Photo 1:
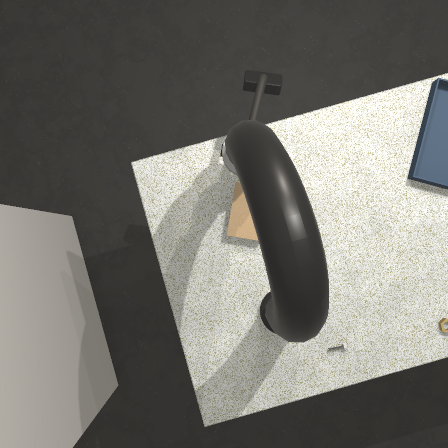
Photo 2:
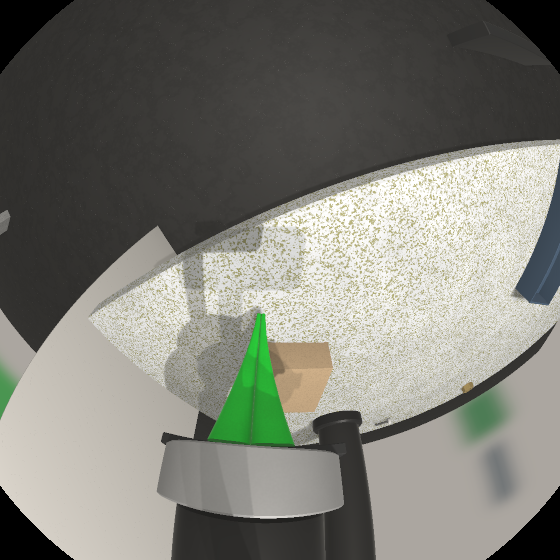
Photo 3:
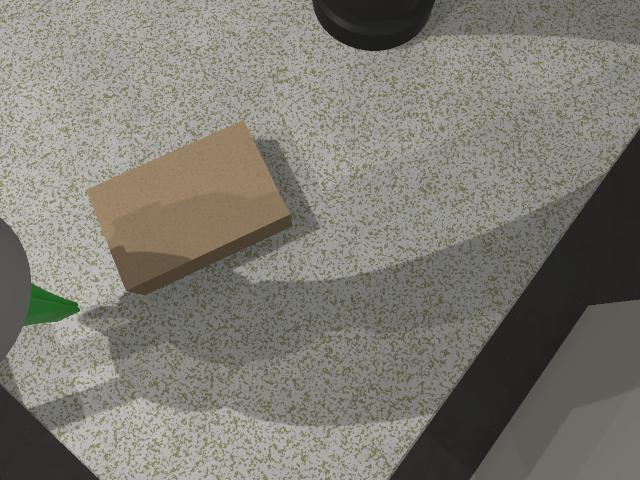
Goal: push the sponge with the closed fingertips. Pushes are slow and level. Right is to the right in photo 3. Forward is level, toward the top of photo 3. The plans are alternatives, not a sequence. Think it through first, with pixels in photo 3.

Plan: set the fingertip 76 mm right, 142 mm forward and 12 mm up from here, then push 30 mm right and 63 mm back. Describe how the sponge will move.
Center of mass: (193, 208)
Path: (200, 90) to (244, 182)
Looking along the push, its line passes 36 mm left of the center of mass.
Pushing on the left turns it clockwise.
Answer: It slides, and turns clockwise by about 25° (seen from above).

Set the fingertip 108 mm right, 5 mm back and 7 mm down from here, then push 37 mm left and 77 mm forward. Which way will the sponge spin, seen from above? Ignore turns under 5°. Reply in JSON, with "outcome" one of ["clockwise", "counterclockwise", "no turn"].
Center of mass: (193, 208)
Path: (245, 320) to (192, 201)
The line of the push goes through the center of mass.
That leaves almost no lever to turn it.
Answer: {"outcome": "no turn"}

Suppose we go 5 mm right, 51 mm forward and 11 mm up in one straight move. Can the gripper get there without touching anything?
Path of the gripper's tip: (68, 312) to (75, 227)
Height above the table: 13 mm to 24 mm
Nothing is in the way.
Answer: Yes.

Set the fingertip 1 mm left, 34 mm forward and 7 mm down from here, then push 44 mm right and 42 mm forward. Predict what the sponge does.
Center of mass: (193, 208)
Path: (77, 258) to (151, 195)
Looking along the push, its line passes 30 mm left of the center of mass.
Pushing on the left turns it clockwise.
Answer: It slides, and turns clockwise by about 20° (seen from above).

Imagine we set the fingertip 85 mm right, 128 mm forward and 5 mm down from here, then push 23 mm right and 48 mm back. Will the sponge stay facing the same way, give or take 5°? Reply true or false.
Center of mass: (193, 208)
Path: (218, 122) to (250, 189)
Looking along the push, its line passes 38 mm left of the center of mass.
Pushing on the left turns it clockwise.
Answer: false

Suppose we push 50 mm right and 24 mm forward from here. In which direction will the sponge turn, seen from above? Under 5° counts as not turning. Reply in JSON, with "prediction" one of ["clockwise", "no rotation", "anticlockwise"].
Center of mass: (193, 208)
Path: (68, 312) to (153, 272)
Looking along the push, its line passes 26 mm right of the center of mass.
Pushing on the right turns it counterclockwise.
Answer: {"prediction": "anticlockwise"}
